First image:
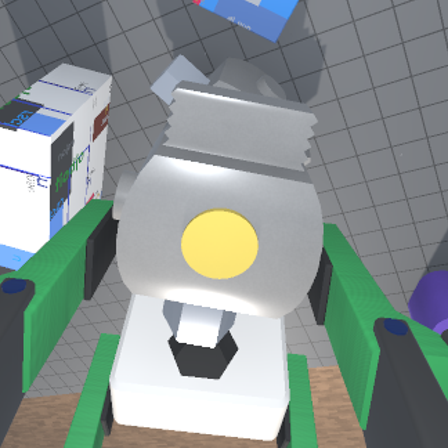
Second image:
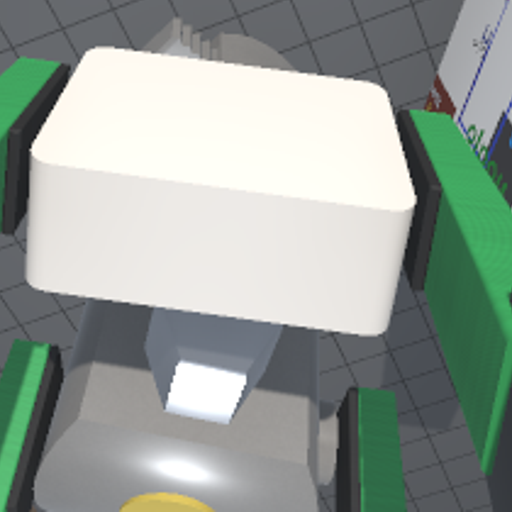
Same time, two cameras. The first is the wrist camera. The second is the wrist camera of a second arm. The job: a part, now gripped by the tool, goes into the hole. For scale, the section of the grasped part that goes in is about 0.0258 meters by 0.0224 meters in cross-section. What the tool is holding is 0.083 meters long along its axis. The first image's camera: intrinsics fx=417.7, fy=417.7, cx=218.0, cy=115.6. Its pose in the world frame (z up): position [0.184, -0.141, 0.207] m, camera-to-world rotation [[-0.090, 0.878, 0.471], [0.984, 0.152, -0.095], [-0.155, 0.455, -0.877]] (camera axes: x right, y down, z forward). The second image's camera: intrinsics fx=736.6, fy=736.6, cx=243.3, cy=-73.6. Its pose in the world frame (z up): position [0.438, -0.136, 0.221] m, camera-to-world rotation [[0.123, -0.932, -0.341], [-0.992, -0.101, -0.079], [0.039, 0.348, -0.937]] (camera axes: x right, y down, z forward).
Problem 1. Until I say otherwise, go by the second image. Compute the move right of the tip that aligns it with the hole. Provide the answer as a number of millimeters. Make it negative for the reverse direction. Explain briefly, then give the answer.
Tip at (220, 310), hole at (213, 248)
Gap along the axis ≈ 14.3 mm
Pushed straight in, it lands at (228, 249)
Its miss has a component of 15.1 px right
Scale that way ≈ 5.25 px/mm
Offset = 15.1 / 5.25 = 2.9 mm
Answer: -2.9
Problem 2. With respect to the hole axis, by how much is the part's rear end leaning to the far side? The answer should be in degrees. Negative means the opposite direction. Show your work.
Tip at (220, 310)
50 mm back along its center line: (182, 426)
If it were straight, that would be at (194, 496)
The difference has a component of 60.3 px to the far side
At about 4.37 px/mm, that's 60.3 / 4.37 = 13.8 mm
Its rear end leans asin(13.8 / 50) = 16° that way, so its tip points to the near side
Answer: +16
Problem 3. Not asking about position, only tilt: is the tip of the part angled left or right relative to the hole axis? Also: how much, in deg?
Right, 6°
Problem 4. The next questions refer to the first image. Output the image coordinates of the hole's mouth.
(203, 345)
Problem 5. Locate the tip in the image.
(197, 321)
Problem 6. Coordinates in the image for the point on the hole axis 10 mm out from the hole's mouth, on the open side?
(204, 329)
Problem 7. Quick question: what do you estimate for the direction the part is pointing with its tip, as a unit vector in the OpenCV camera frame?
[-0.19, 0.95, 0.27]
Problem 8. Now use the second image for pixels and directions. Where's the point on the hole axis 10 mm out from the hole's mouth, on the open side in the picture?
(208, 291)
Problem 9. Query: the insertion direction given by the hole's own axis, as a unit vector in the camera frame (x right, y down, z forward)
[0.12, -0.95, -0.28]
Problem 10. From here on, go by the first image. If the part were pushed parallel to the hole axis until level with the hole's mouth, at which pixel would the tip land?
(195, 343)
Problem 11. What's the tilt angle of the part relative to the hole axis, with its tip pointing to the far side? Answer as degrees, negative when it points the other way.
-16
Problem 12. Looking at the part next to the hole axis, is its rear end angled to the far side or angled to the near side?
Far side
